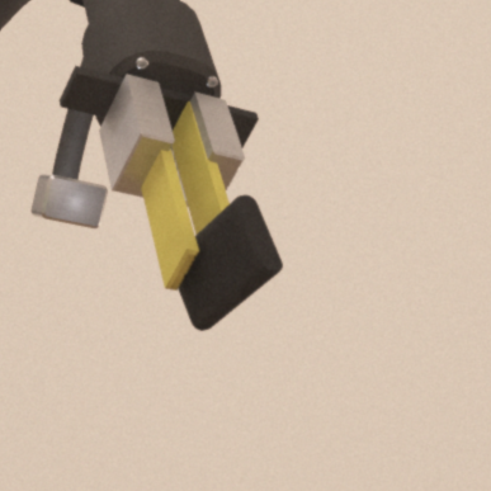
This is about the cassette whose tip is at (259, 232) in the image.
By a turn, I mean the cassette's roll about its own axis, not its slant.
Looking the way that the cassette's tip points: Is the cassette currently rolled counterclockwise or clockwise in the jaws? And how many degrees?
Clockwise, 22°
